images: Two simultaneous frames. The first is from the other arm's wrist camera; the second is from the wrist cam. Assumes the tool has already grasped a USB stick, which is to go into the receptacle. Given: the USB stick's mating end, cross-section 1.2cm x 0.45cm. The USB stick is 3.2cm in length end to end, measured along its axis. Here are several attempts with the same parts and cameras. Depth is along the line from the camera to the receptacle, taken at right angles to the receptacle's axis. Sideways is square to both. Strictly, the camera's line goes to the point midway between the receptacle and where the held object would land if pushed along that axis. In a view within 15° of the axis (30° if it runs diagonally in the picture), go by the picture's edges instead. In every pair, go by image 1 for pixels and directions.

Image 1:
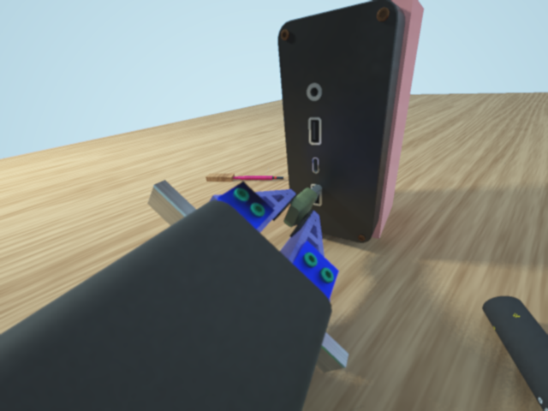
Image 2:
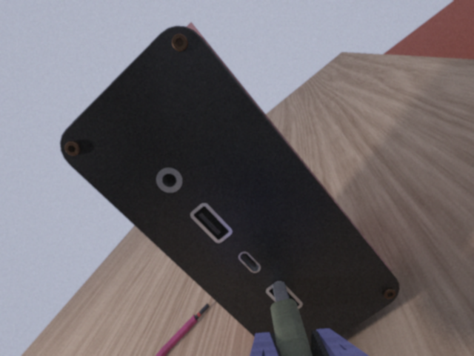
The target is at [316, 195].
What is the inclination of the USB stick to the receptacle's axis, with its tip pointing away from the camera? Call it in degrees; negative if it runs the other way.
1.3
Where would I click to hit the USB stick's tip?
[315, 193]

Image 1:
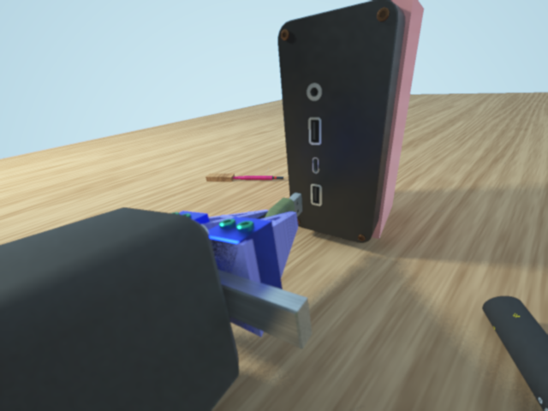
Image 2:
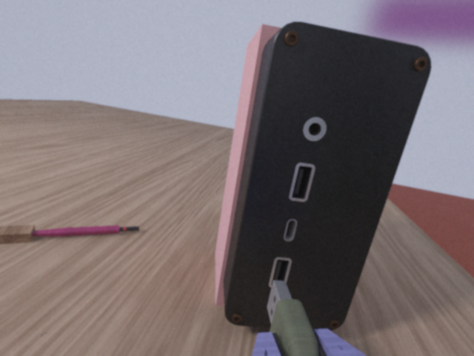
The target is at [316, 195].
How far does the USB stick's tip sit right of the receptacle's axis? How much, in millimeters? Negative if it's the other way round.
-5
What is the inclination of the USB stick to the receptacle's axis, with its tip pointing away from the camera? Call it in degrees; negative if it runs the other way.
0.0
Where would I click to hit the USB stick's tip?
[298, 202]

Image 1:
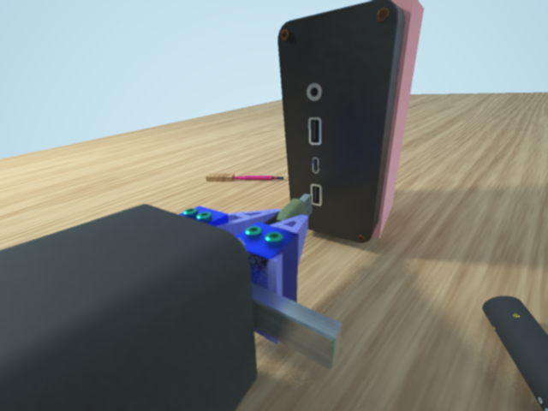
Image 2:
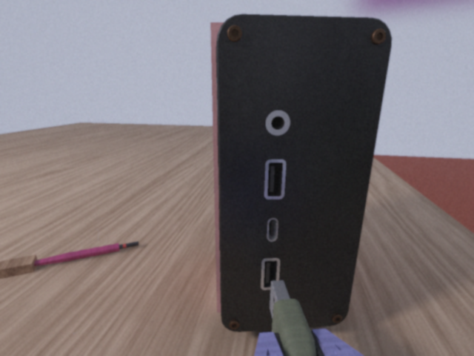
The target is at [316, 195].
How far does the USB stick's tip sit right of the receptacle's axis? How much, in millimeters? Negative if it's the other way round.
0
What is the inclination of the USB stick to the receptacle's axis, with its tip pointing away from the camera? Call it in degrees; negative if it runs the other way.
0.0
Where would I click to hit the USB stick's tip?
[308, 203]

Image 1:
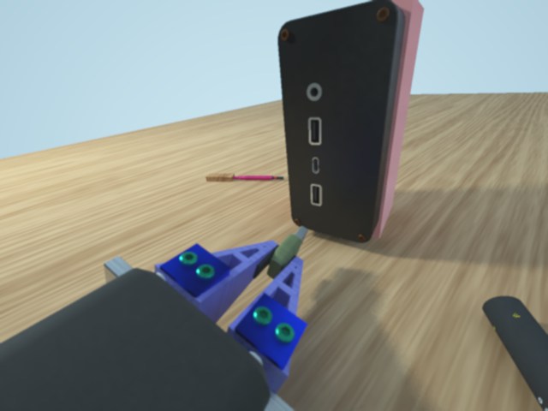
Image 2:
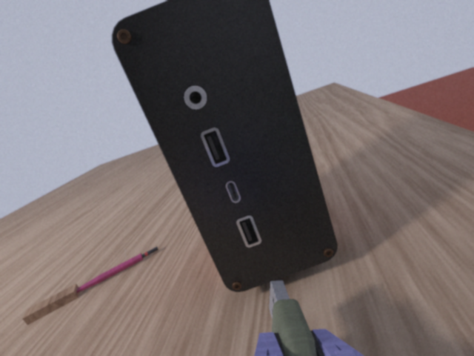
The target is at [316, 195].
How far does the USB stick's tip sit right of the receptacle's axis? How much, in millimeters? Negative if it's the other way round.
9
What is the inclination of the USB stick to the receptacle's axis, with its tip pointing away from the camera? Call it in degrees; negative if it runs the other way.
0.4
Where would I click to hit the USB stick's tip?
[302, 234]
